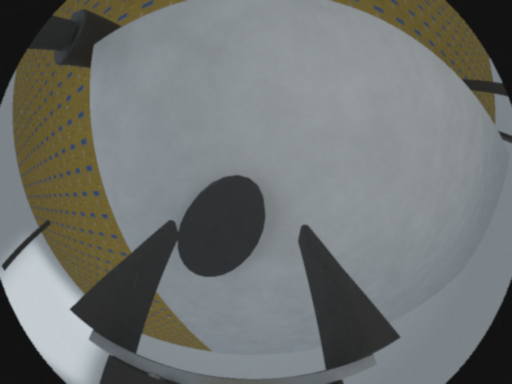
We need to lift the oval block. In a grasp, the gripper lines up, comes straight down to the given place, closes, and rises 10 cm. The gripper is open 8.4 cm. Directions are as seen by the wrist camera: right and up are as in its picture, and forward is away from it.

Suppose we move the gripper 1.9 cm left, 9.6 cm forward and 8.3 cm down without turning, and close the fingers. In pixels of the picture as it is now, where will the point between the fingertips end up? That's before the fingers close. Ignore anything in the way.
(231, 274)

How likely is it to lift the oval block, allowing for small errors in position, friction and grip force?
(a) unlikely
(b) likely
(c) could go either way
a
